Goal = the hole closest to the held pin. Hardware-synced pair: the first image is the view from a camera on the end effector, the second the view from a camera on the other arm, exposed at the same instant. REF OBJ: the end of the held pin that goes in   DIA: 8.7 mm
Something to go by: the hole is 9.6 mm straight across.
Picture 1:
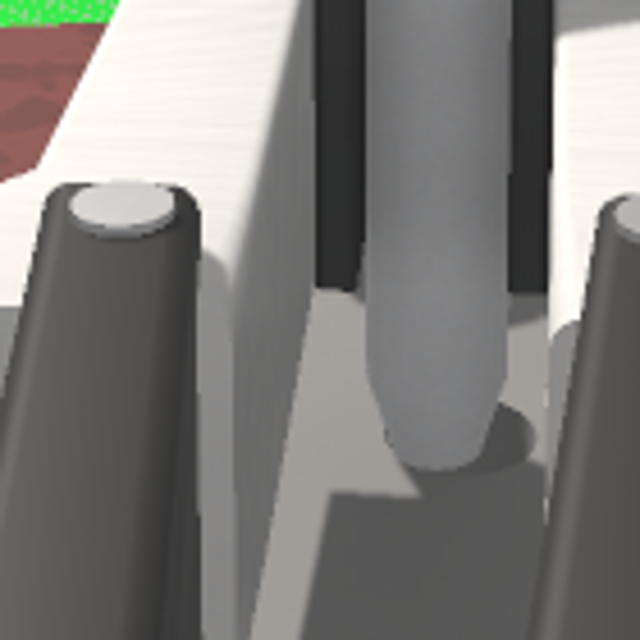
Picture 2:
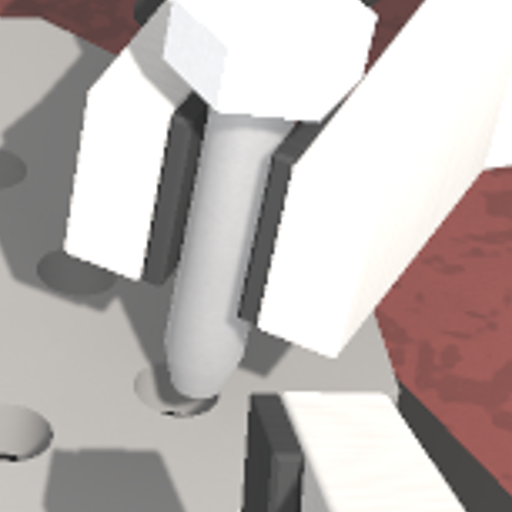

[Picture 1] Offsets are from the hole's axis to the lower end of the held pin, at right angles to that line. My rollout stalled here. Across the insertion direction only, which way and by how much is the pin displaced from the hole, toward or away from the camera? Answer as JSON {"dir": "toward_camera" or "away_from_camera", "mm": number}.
{"dir": "toward_camera", "mm": 2.0}

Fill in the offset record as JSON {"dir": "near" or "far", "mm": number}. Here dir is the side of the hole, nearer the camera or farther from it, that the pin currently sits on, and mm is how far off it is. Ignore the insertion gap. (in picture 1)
{"dir": "near", "mm": 2.0}

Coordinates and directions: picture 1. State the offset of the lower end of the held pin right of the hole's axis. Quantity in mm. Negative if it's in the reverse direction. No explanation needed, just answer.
-1.5

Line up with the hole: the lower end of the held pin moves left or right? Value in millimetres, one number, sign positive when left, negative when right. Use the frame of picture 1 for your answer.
-1.5

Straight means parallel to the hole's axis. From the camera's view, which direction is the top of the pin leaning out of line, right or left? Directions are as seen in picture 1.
Left

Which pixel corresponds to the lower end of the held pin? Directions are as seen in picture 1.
[436, 446]

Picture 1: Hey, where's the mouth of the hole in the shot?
[460, 434]

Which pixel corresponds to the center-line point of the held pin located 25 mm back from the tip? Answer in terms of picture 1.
[439, 75]

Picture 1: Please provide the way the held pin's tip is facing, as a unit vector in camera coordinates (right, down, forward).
[-0.02, 0.95, 0.32]

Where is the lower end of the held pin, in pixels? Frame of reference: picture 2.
[196, 382]

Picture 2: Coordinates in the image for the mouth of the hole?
[176, 389]

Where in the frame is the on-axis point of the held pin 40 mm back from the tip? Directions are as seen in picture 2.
[260, 78]

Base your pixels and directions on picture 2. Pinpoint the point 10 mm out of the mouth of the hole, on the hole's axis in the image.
[188, 316]

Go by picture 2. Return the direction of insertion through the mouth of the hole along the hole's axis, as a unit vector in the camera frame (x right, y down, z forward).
[-0.06, 0.79, 0.61]

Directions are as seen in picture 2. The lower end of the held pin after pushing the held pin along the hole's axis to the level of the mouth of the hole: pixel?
[196, 384]

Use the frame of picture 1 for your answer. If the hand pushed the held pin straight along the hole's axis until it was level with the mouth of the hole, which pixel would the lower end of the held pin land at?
[436, 450]

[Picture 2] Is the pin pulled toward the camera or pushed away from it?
pushed

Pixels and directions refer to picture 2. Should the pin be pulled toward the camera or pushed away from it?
pulled
